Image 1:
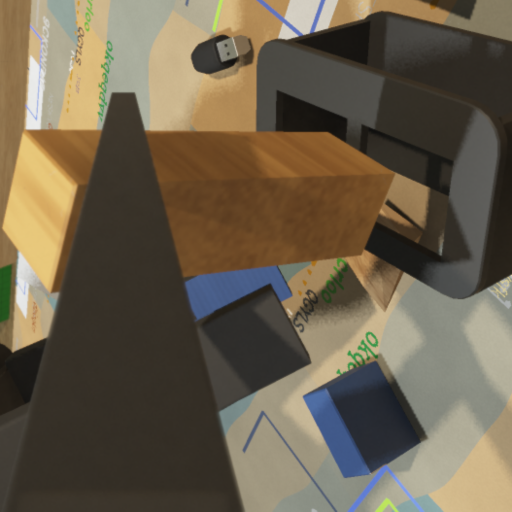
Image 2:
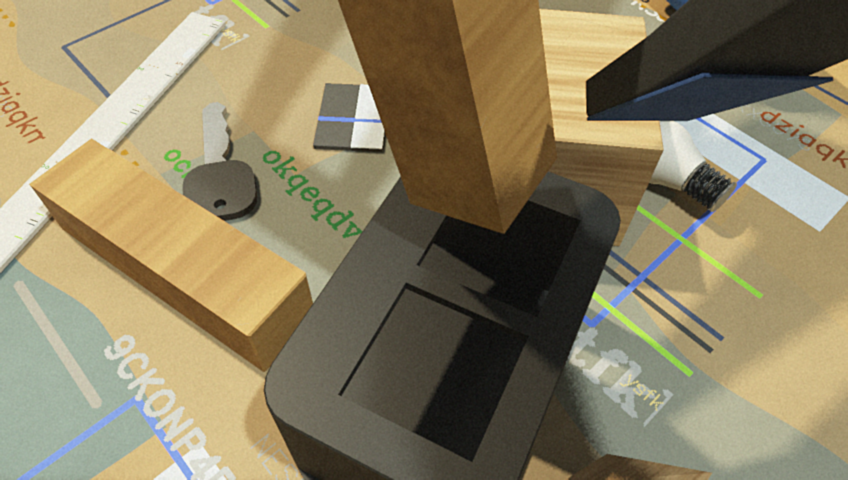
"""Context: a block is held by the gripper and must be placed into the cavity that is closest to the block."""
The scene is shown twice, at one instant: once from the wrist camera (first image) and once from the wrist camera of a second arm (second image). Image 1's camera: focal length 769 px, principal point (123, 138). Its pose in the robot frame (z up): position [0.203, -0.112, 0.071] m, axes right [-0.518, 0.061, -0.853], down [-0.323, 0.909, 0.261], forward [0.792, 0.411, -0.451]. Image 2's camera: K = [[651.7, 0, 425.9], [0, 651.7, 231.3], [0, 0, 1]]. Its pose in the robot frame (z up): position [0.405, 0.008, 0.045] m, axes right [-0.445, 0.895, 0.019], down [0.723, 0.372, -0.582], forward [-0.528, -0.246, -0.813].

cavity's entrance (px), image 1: (399, 191)
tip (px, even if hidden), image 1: (345, 192)
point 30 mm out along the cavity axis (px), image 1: (314, 227)
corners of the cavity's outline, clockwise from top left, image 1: (361, 124), (453, 161), (440, 262), (354, 217)
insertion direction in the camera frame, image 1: [0.85, -0.26, 0.45]
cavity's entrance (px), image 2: (500, 241)
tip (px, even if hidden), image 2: (483, 182)
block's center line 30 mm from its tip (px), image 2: (454, 58)
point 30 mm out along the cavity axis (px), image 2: (518, 152)
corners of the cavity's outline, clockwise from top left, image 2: (469, 177), (580, 220), (537, 317), (416, 265)
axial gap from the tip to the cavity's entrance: 18.9 mm
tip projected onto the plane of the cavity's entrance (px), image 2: (476, 235)
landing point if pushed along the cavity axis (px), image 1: (398, 170)
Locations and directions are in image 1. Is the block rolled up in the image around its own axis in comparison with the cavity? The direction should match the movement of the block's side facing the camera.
no
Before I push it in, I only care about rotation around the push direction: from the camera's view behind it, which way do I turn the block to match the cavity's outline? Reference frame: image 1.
Counterclockwise
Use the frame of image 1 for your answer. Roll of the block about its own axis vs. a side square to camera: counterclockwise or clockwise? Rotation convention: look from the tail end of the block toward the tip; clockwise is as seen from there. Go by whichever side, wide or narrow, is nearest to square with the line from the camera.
clockwise
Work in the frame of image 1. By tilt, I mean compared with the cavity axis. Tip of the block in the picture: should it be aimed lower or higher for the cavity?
higher
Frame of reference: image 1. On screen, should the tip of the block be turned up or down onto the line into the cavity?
up
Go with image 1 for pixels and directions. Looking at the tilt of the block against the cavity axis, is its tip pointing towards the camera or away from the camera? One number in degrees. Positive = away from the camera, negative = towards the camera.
10.7
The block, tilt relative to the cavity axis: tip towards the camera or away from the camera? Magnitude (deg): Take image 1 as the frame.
away, 10.7 degrees
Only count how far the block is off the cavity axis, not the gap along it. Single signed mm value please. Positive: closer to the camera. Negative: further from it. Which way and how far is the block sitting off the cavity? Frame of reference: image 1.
2.8
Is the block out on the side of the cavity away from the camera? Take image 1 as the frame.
No
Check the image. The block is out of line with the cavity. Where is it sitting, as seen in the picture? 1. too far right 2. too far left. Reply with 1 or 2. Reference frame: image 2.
2
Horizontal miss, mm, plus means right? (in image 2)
-5.7 mm
